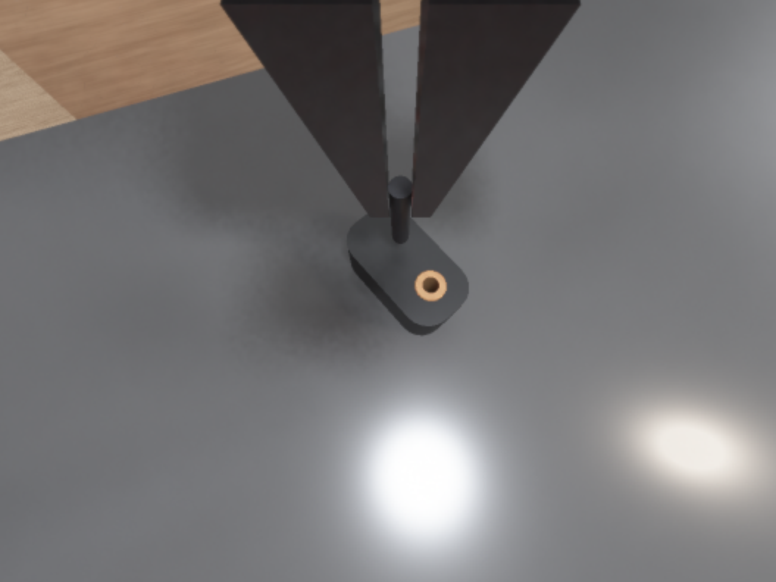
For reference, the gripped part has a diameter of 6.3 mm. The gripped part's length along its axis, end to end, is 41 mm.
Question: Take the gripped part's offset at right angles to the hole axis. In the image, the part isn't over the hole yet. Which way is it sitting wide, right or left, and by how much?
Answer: Left, 16.1 mm
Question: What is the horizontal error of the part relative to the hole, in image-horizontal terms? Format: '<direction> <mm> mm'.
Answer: left 16.1 mm
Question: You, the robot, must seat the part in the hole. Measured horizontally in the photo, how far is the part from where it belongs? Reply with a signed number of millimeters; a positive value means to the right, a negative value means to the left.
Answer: -16.1 mm
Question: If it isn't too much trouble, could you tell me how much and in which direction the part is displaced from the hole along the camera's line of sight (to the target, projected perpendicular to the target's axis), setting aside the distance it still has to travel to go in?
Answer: 12.4 mm away from the camera
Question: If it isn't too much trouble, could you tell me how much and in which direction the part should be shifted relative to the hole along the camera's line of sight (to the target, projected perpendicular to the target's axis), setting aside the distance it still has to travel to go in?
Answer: 12.4 mm toward the camera
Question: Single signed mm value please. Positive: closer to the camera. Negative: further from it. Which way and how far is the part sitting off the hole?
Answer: -12.4
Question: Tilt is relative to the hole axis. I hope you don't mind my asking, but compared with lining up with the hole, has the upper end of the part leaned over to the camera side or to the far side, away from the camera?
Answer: Camera side
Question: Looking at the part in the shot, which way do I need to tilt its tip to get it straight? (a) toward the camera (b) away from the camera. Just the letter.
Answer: a
